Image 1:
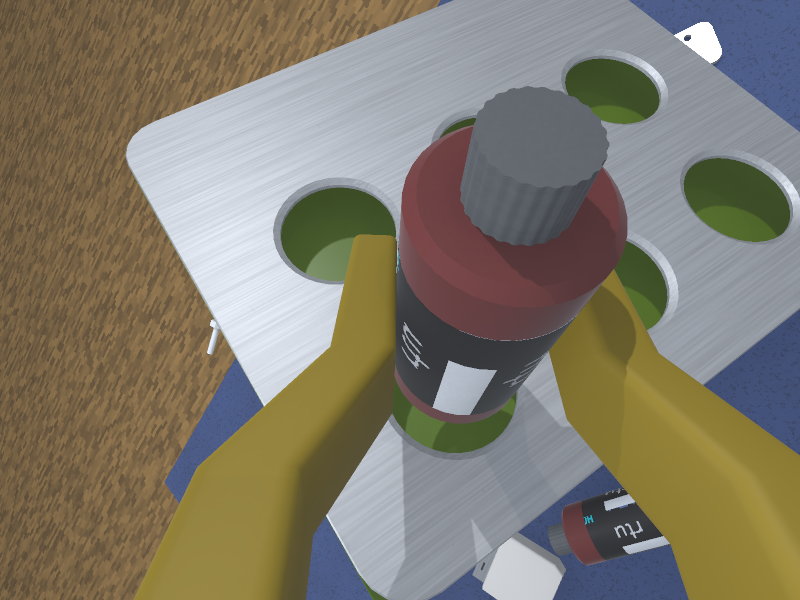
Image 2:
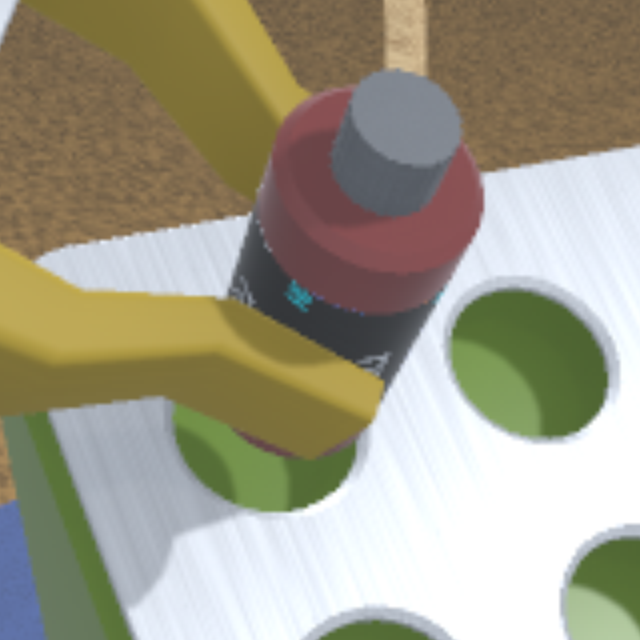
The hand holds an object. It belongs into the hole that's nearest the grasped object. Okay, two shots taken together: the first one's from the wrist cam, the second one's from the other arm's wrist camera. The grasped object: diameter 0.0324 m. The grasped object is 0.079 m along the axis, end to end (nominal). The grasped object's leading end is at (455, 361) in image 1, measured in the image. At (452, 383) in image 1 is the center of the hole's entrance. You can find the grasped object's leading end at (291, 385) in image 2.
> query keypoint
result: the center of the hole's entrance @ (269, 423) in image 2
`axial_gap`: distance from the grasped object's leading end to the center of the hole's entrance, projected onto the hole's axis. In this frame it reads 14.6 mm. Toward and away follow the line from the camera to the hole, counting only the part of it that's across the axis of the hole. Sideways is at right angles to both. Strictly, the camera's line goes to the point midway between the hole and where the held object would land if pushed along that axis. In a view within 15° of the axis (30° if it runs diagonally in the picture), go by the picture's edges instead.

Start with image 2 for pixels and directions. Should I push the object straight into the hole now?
Yes. It's lined up and straight, so slide it straight in.
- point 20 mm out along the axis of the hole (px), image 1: (462, 358)
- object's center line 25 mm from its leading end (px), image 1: (470, 321)
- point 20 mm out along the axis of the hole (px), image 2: (289, 374)
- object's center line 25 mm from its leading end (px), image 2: (320, 317)
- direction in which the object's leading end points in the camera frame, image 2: [-0.32, 0.34, 0.88]
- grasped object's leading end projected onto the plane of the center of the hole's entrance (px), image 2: (276, 420)
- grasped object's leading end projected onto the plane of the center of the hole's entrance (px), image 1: (448, 379)
